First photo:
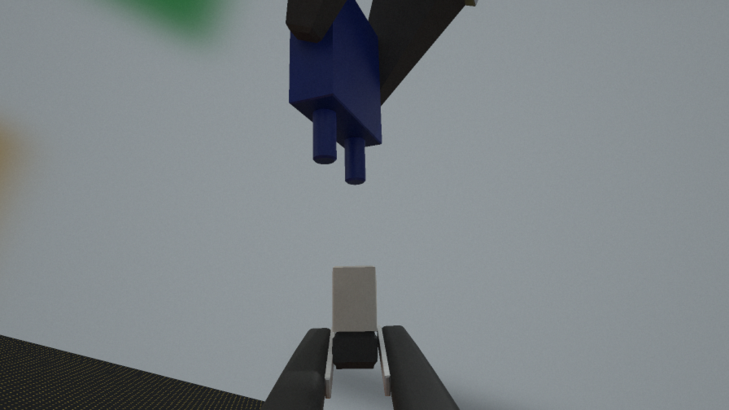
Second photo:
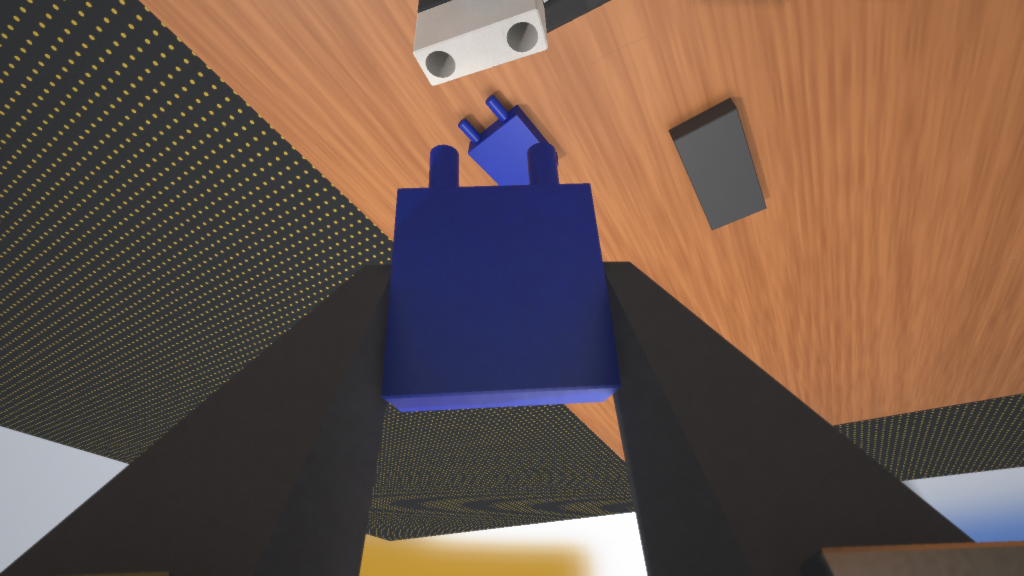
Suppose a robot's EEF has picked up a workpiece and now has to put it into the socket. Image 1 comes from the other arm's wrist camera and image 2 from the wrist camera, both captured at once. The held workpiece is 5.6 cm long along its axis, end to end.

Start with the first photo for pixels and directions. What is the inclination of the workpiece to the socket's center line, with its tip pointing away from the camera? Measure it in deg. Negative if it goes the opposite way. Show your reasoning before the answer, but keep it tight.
Tip at [341, 172]
50 mm back along its center line: [339, 24]
If it were straight, that would be at [341, 26]
The difference has a component of 2.1 px towards the camera
At about 1.99 px/mm, that's 2.1 / 1.99 = 1.1 mm
Its tail end leans asin(1.1 / 50) = 1° that way, so its tip points away from the camera
Final answer: 1
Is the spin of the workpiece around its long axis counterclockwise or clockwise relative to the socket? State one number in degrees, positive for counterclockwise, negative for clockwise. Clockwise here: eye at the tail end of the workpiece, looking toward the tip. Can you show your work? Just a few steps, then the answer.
Across its tip, its midline runs from [331, 174] to [351, 171]
Matched to the socket, that would run from [330, 172] to [351, 172]
So it's rolled about 19° clockwise
Final answer: -19
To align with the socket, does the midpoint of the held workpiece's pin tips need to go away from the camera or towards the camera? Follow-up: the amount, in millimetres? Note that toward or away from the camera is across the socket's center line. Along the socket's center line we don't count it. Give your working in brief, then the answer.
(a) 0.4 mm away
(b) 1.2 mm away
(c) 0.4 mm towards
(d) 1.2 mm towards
The first photo: tip at [341, 172], socket at [357, 273]
The second photo: tip at [492, 152], socket at [480, 51]
Let g be the gap along the axis, d the offset away from the first photo's camera, and s the offset to the right in the first photo
s ≈ -4.4 mm
In the first photo it looks 29.4 mm out along the axis: 0.99 g - 0.12 d = 29.4
In the second photo it looks 3.0 mm across the axis (right is positive): -0.9 d - 0.44 s = 3.0
Solving: g = 29.6 mm, d = -1.2 mm
Final answer: b
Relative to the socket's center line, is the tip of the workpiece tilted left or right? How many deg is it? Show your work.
Tip at [341, 172]
50 mm back along its center line: [339, 24]
If it were straight, that would be at [341, 26]
The difference has a component of 2.1 px left
At about 3.12 px/mm, that's 2.1 / 3.12 = 0.7 mm
Its tail end leans asin(0.7 / 50) = 1° that way, so its tip points right
Final answer: right, 1°
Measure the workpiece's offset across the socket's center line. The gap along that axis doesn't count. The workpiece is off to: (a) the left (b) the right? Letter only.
a
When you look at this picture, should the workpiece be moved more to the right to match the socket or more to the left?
right
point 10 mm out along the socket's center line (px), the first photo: [356, 238]
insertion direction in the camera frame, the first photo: [0.01, 0.96, -0.27]
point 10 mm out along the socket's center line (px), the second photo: [480, 79]
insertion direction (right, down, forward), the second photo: [-0.03, -0.90, 0.43]
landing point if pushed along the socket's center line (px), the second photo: [492, 64]
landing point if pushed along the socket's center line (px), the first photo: [341, 273]
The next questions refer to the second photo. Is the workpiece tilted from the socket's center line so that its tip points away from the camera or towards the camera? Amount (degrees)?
0°
